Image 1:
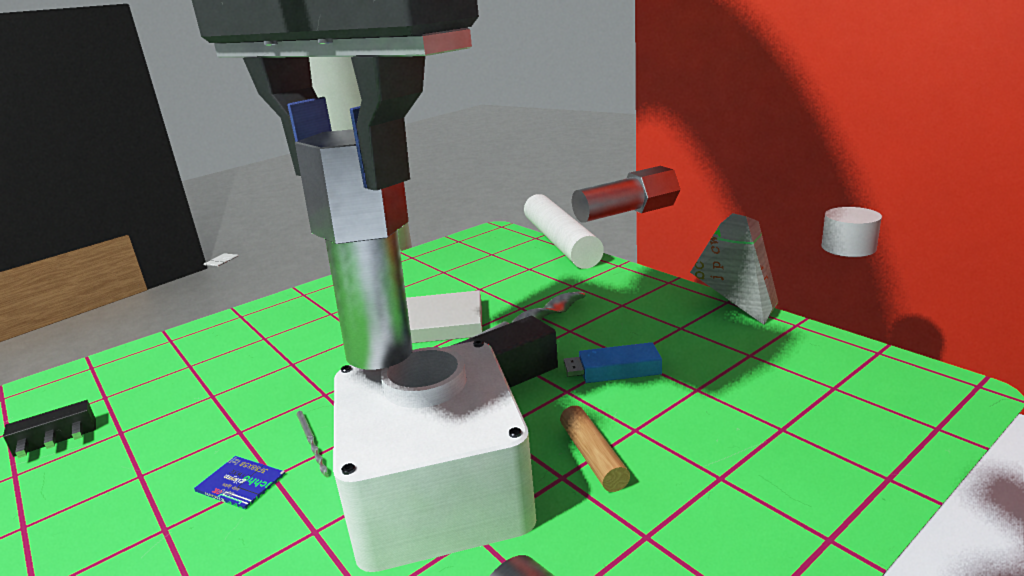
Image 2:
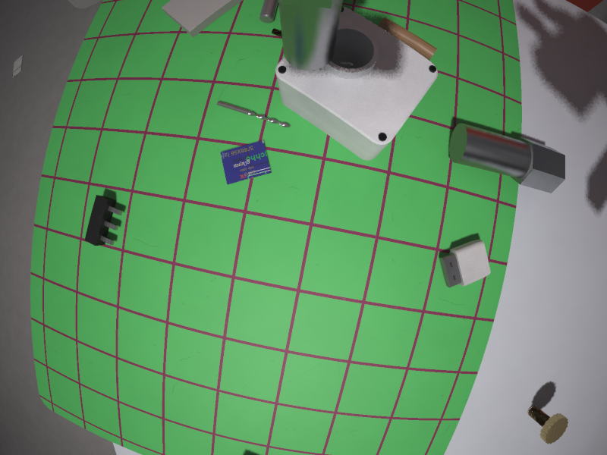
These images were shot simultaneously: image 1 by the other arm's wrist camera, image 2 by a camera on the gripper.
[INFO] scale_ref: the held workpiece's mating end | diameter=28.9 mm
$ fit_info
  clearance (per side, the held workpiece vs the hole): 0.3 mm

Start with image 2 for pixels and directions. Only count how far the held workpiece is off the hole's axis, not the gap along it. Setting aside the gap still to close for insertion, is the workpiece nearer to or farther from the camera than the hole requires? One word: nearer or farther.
nearer

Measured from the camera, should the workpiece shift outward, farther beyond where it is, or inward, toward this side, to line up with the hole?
Outward

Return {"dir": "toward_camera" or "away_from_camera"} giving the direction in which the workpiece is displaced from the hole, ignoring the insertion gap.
{"dir": "toward_camera"}

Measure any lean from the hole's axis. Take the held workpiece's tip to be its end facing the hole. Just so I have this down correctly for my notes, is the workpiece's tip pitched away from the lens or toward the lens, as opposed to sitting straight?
Toward

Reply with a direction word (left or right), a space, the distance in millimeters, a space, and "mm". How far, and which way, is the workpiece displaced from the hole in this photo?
left 23.1 mm

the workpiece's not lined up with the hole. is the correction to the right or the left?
to the right

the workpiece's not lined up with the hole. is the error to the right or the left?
to the left
